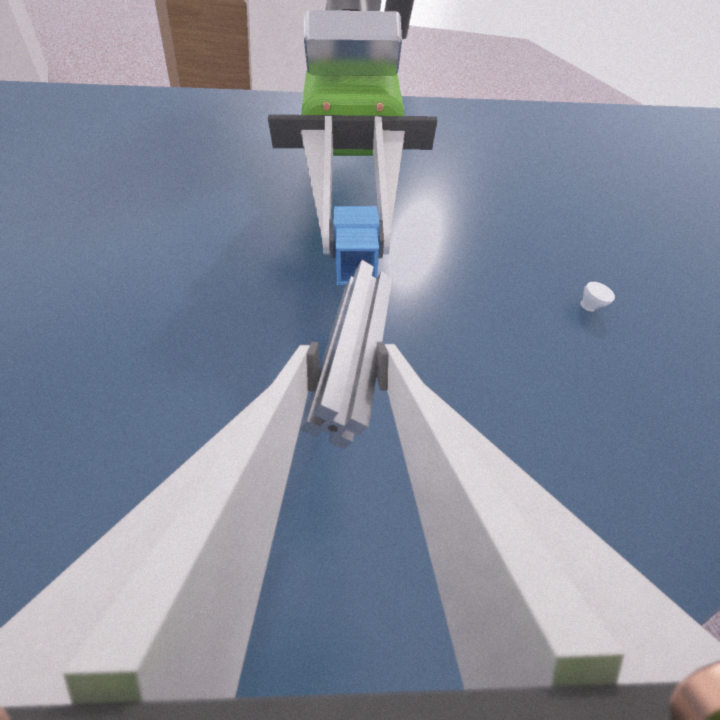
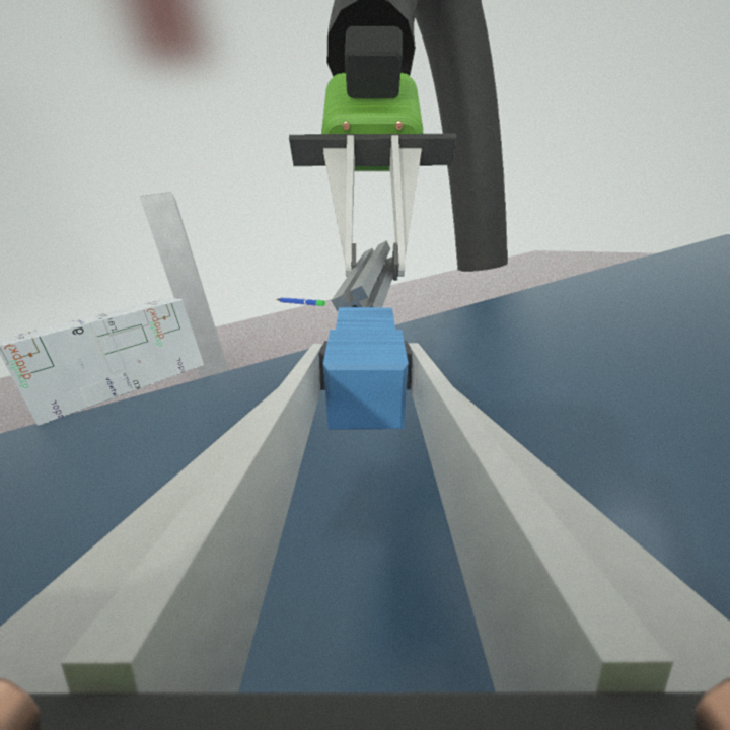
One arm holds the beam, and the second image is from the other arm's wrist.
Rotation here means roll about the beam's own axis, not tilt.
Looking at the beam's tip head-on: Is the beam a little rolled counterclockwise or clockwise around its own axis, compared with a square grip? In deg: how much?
29° counterclockwise
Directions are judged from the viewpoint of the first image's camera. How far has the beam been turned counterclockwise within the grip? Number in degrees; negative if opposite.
-29
